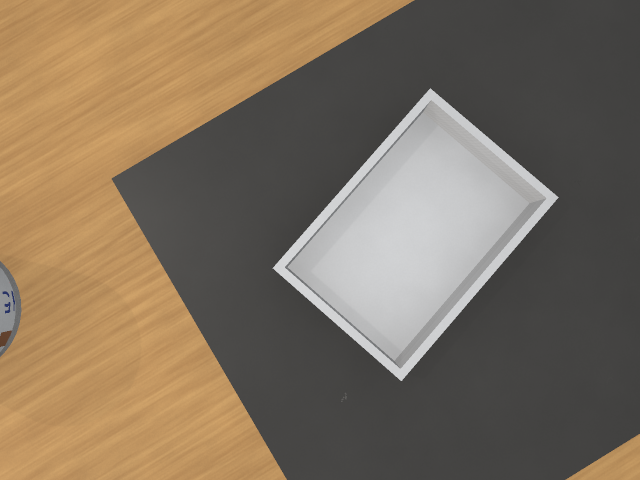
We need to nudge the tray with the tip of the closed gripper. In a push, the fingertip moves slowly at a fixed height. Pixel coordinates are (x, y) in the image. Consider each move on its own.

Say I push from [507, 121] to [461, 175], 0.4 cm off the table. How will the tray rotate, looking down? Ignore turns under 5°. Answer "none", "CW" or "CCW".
none

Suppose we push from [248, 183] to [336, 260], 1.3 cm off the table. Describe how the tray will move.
It slides, and turns counterclockwise by about 20° (seen from above).

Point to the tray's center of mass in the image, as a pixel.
[410, 234]

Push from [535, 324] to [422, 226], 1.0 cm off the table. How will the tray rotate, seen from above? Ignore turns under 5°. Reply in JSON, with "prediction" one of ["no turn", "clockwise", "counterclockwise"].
{"prediction": "counterclockwise"}

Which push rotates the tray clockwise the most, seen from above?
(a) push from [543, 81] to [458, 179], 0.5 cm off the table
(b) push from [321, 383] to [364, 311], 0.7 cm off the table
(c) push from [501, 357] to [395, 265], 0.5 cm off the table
(c)

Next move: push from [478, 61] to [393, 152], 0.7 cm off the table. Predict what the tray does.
It slides, and turns counterclockwise by about 20° (seen from above).

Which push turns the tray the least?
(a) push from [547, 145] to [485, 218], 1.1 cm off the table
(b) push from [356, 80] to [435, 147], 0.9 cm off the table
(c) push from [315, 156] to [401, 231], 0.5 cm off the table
(c)

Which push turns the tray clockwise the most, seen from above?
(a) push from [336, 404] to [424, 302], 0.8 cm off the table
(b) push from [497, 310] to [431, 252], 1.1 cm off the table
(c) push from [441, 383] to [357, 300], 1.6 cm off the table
(c)

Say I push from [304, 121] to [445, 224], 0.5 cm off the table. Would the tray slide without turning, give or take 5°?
No

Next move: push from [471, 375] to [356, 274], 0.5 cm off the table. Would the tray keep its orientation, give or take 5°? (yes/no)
no
